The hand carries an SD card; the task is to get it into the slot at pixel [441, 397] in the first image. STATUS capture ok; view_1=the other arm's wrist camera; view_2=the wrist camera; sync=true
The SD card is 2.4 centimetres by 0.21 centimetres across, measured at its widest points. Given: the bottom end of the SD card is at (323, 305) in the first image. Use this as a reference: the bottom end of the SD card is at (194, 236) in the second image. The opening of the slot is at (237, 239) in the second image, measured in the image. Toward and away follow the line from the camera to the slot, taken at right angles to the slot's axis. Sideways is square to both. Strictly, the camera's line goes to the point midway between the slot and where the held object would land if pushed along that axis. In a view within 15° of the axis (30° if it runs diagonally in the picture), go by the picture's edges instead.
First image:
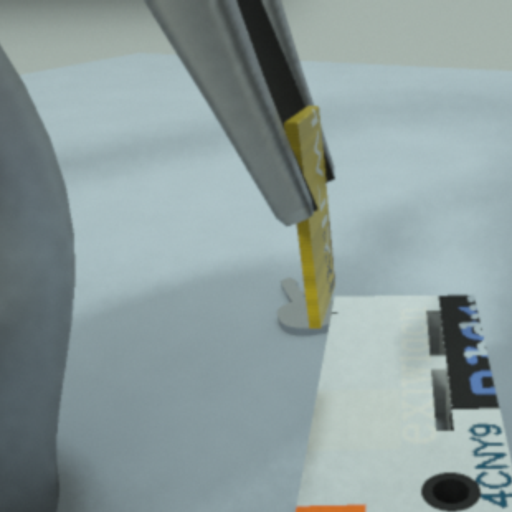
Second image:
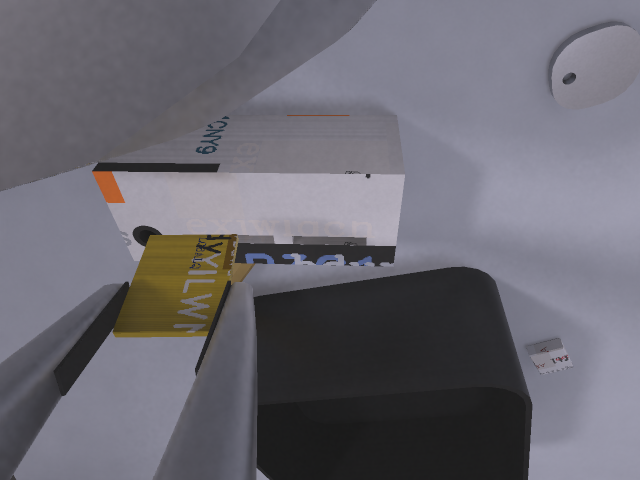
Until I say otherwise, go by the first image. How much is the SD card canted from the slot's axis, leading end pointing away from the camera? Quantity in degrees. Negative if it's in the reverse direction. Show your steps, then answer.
If it were straight, the SD card would be seen about 66° from end-on
It's seen about 70° from end-on
Its back end leans 70 - 66 = 4° further from the camera, so its leading end points nearer to the camera
Answer: -4

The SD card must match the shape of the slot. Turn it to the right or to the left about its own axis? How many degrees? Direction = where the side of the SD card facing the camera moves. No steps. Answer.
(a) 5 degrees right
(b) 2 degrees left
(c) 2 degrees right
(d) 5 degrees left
c

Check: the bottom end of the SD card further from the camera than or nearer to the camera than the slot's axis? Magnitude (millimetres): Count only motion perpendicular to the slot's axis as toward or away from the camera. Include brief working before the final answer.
The first image: leading end at (323, 305), slot at (441, 397)
The second image: leading end at (194, 236), slot at (237, 239)
Let g be the gap along the axis, d the offset away from the first image's camera, and s the offset to the right in the first image
s ≈ -23.8 mm
In the first image it looks 17.4 mm out along the axis: 0.84 g + 0.53 d + 0.05 s = 17.4
In the second image it looks -11.5 mm across the axis (right is positive): 0.93 d + 0.37 s = -11.5
Solving: g = 24.0 mm, d = -2.9 mm
Answer: Nearer, 2.9 mm
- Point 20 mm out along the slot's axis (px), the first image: (443, 314)
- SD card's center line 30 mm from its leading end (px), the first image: (304, 127)
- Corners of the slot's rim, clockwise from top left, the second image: (200, 234), (273, 235), (274, 243), (203, 242)
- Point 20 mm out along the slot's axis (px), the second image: (225, 282)
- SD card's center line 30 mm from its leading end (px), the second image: (169, 327)
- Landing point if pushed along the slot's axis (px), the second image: (214, 184)
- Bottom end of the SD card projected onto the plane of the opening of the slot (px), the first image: (335, 408)

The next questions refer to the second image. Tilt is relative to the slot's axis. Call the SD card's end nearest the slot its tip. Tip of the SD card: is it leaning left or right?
Left.
